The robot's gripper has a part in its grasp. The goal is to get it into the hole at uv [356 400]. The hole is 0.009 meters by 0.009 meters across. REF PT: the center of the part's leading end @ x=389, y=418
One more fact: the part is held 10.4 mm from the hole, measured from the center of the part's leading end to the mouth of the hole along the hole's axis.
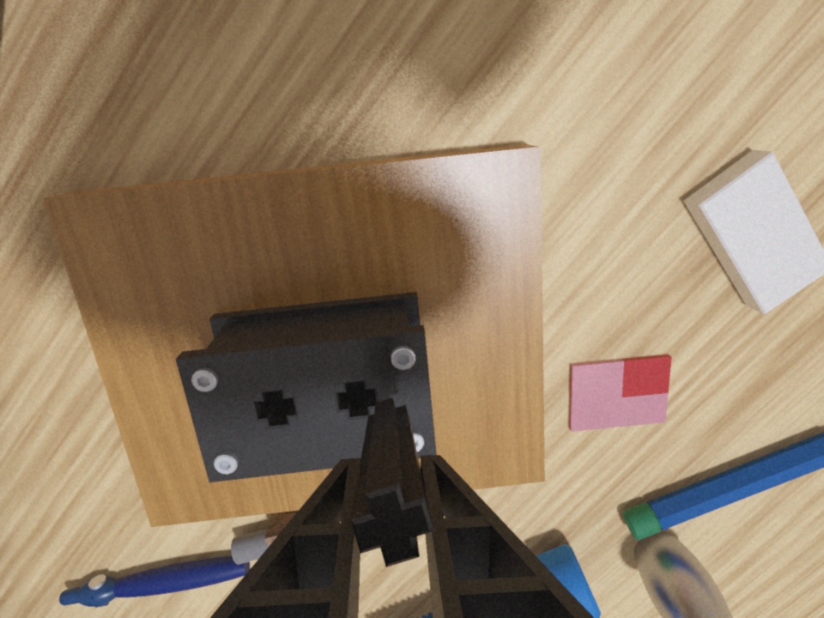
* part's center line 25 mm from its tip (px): x=390, y=448
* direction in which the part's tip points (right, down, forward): [-0.05, 0.00, 1.00]
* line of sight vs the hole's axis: 30°
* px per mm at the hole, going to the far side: 3.8
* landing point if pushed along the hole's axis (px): x=388, y=394
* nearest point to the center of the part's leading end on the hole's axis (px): x=354, y=424

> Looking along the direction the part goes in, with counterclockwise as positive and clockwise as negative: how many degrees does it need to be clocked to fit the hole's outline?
-9°

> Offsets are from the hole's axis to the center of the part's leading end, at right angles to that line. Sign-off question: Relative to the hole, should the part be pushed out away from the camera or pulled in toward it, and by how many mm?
Out away from the camera, 1.7 mm

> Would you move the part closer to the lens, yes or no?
No

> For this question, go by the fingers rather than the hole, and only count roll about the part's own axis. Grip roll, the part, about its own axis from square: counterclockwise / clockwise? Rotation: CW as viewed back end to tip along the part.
counterclockwise

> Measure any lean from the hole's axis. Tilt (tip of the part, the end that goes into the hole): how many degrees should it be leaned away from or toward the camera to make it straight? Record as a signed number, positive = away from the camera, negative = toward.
-20°

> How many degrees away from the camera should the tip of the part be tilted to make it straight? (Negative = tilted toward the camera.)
-20°

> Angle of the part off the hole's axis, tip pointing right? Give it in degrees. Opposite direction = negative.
1
